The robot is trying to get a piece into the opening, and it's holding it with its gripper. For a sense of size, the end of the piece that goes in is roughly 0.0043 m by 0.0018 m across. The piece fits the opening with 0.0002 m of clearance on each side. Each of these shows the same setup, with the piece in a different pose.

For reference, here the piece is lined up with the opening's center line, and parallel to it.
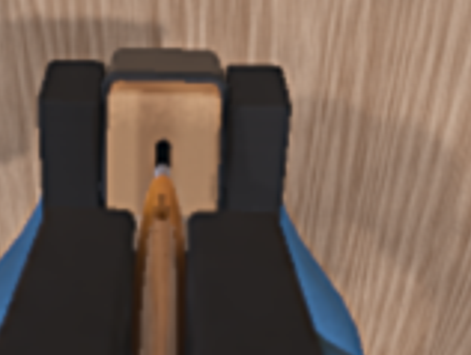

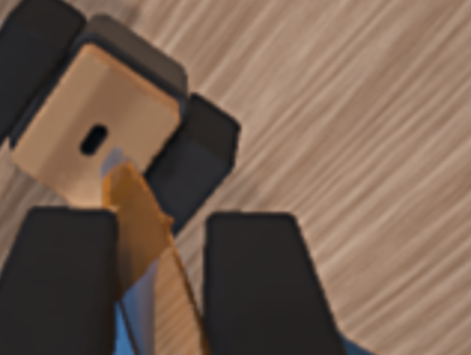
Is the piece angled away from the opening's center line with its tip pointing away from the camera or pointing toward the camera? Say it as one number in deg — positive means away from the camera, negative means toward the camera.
-3
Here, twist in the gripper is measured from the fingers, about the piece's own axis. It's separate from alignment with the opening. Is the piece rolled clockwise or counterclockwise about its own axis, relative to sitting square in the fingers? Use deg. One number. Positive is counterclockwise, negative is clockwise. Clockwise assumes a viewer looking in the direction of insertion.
-32
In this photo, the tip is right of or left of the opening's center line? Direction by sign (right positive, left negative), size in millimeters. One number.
2.9
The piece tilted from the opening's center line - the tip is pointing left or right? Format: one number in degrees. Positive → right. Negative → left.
-11
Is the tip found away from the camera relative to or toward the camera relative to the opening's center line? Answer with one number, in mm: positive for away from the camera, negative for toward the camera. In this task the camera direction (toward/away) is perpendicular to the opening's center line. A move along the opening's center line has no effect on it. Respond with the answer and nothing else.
1.3
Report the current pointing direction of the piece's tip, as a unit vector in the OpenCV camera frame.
[-0.16, -0.30, 0.94]
